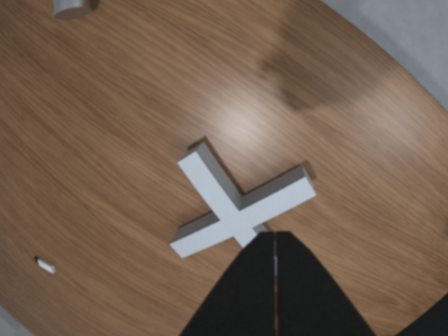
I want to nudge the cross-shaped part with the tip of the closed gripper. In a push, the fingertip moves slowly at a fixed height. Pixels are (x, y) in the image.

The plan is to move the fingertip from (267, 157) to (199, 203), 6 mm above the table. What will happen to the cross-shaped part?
It slides, and turns counterclockwise by about 35° (seen from above).
